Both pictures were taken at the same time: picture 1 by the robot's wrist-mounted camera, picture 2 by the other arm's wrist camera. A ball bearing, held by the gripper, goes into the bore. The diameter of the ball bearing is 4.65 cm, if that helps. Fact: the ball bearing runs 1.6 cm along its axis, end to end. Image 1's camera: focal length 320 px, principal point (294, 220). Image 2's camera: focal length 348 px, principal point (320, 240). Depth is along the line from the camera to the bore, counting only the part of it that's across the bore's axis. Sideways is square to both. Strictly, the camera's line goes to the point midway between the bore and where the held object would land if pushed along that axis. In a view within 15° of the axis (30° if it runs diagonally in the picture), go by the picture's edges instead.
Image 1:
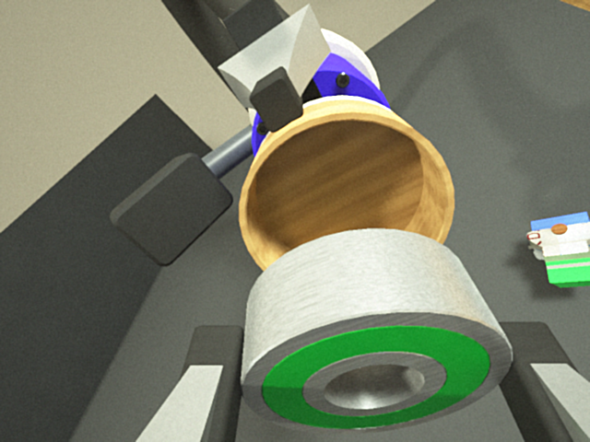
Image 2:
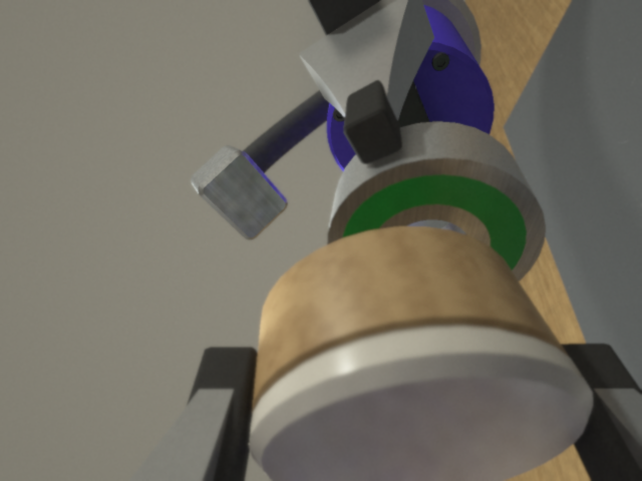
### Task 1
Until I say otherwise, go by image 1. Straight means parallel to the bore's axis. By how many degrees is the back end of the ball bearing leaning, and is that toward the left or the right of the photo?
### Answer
2°, toward the right.
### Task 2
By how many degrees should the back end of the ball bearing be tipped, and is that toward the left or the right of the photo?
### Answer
2°, toward the left.
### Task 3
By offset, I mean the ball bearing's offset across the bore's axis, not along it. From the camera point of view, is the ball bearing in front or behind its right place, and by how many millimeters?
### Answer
Behind, 13 mm
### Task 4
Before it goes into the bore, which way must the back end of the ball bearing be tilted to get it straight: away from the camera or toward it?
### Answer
The back end must be tilted 11° toward the camera.
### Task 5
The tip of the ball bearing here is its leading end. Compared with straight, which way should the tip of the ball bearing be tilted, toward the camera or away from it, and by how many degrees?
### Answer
Away from the camera, 11°
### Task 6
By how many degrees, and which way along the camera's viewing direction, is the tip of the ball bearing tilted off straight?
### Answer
11° toward the camera
